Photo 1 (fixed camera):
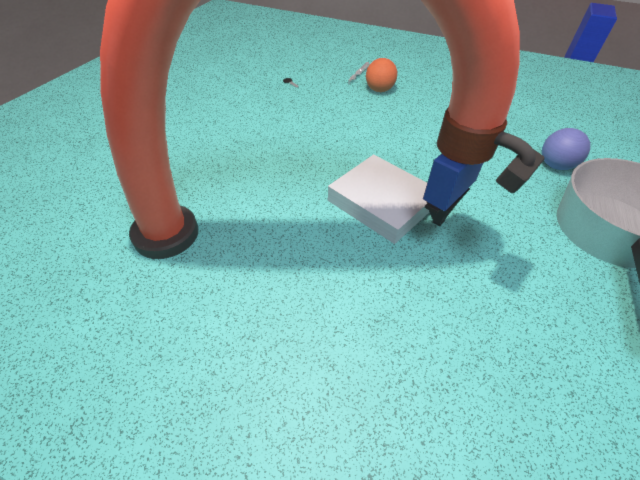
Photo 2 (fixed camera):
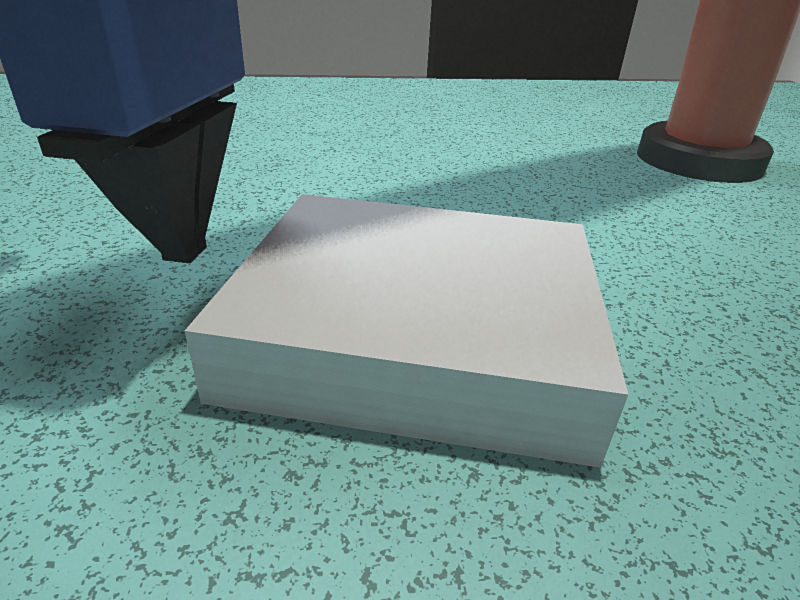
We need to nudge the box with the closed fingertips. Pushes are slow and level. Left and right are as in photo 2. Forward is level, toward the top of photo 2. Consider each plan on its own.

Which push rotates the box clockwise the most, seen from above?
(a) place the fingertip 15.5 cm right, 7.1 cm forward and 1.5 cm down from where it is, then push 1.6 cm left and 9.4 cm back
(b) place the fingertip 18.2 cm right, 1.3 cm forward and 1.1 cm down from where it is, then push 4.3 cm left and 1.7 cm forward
(a)
